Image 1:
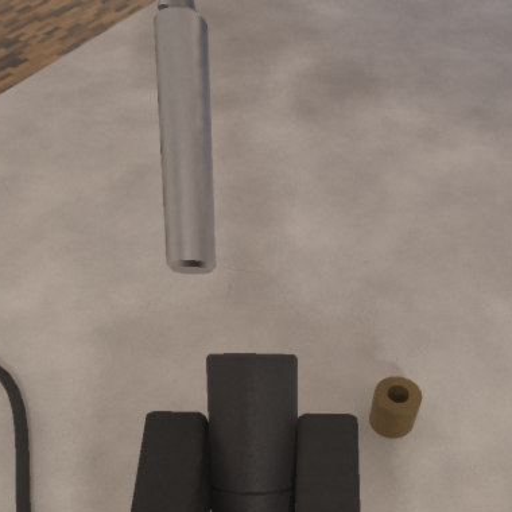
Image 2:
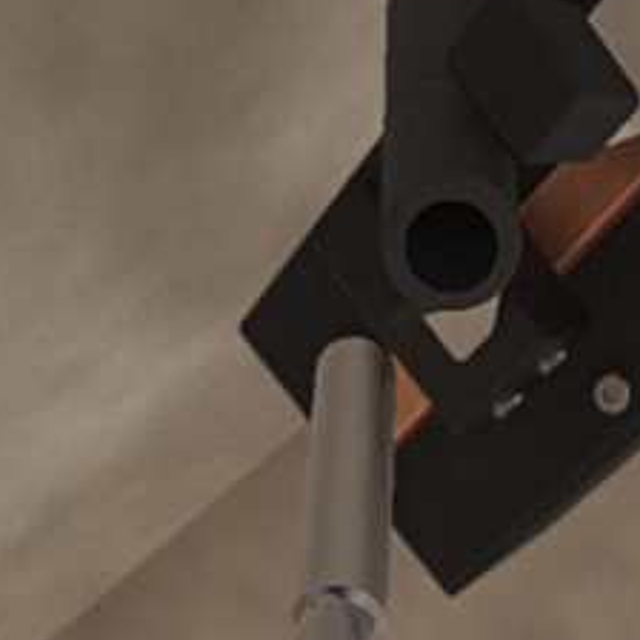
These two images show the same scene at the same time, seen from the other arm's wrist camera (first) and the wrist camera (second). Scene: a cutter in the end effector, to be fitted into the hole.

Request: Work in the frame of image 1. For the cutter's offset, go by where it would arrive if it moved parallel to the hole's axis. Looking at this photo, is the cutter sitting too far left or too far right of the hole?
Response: It's sitting too far left.
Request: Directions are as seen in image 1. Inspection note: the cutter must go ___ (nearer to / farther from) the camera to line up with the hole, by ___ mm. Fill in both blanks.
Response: Nearer to, 4.6 mm
